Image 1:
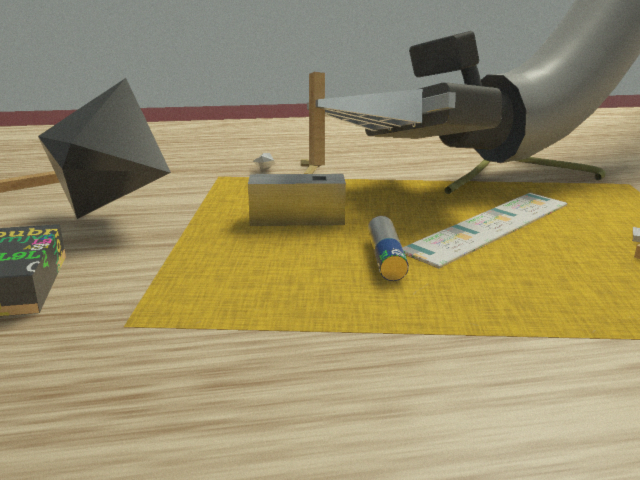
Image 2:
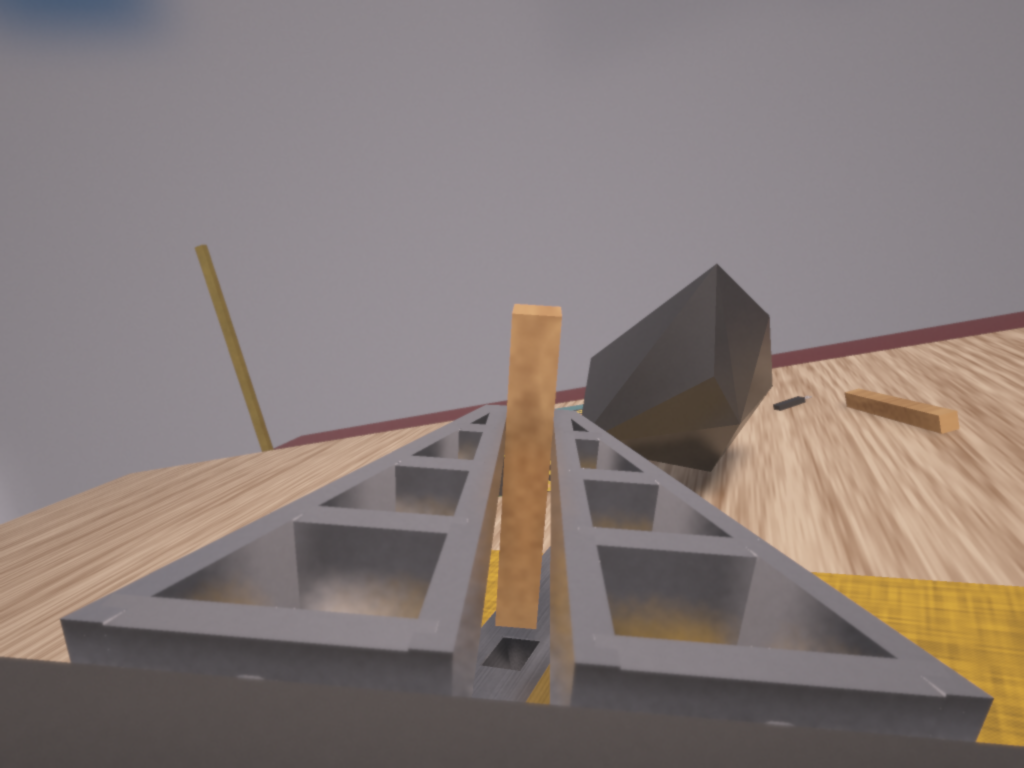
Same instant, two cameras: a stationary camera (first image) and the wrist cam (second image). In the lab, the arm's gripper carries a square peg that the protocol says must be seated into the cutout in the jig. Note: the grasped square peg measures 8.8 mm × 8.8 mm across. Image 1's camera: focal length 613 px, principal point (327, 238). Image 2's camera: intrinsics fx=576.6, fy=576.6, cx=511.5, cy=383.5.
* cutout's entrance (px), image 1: (319, 178)
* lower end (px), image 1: (317, 165)
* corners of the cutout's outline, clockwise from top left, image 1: (312, 176), (325, 176), (326, 180), (312, 180)
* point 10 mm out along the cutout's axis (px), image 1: (319, 165)
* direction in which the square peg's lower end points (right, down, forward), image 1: [0.00, 1.00, 0.06]
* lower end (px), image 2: (516, 613)
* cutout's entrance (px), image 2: (510, 652)
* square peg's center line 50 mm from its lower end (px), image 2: (531, 403)
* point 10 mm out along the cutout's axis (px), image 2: (499, 612)
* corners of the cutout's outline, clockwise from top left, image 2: (502, 636), (539, 640), (519, 670), (480, 664)
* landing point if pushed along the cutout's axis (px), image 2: (526, 648)
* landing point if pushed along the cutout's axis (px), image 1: (316, 176)
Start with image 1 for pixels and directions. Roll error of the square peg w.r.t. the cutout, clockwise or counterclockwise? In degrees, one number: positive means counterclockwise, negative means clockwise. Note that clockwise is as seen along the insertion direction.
25
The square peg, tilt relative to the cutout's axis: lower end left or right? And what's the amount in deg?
0°
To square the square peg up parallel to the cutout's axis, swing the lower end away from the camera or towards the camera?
away
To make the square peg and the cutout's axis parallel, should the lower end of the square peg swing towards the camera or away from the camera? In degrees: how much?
away, 20°
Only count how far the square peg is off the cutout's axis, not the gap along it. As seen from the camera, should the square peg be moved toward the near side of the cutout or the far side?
near
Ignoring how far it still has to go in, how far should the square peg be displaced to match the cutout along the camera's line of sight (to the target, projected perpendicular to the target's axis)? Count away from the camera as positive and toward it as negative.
-3.1 mm
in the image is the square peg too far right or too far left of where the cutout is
too far left
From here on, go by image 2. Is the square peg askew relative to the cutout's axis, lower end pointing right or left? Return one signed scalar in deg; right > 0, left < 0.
-15
